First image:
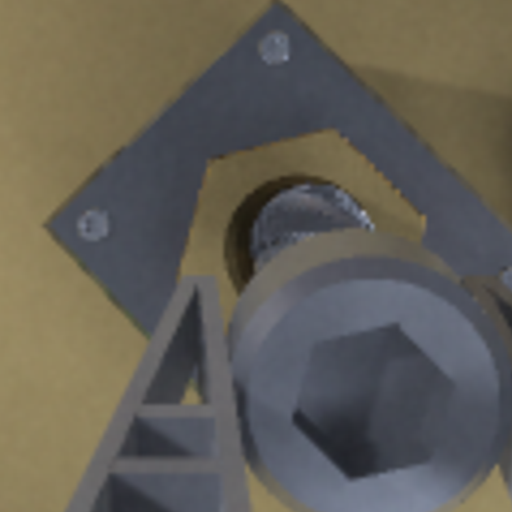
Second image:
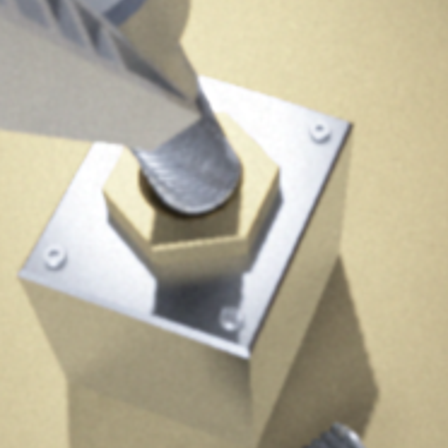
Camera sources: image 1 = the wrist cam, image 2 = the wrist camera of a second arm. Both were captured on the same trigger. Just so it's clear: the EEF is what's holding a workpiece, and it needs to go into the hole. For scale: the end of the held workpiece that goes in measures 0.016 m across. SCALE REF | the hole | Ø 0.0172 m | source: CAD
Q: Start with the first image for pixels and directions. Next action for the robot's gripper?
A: Tilt the workpiece's back end 4.6 degrees left and 14.0 degrees up in the image, pivoting on its bottom. Shift the workpiece 1.5 mm left and 1.0 mm down in the image. Then push it straight in.
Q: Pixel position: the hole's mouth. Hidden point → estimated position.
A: (299, 250)
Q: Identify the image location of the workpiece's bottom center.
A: (311, 242)
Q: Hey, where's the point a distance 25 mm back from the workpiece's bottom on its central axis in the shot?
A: (330, 291)
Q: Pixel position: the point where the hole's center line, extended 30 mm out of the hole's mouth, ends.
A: (296, 245)
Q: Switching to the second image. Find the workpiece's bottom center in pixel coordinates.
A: (198, 173)
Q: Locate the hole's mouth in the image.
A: (190, 175)
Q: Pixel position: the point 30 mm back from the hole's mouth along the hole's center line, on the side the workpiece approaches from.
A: (176, 62)
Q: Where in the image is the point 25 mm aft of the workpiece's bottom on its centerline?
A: (157, 105)
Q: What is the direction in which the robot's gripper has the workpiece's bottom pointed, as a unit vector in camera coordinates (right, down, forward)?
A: [0.20, 0.26, 0.94]
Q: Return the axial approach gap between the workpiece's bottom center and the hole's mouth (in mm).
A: 1.9
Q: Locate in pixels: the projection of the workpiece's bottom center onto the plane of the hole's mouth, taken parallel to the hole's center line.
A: (198, 180)
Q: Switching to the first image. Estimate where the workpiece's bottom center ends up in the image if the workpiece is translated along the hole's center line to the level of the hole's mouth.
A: (311, 243)
